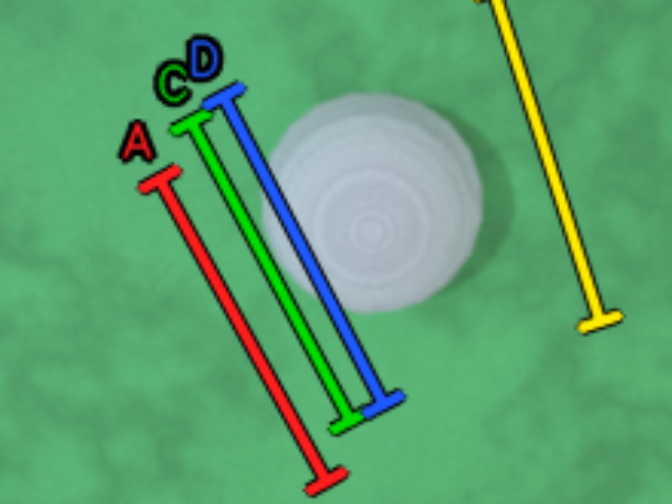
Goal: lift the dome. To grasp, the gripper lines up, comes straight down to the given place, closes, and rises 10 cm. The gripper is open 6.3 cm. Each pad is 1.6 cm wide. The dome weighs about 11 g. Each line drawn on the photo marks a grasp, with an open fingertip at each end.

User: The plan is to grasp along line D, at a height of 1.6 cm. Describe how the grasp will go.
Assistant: It slips out of the fingers as they lift.
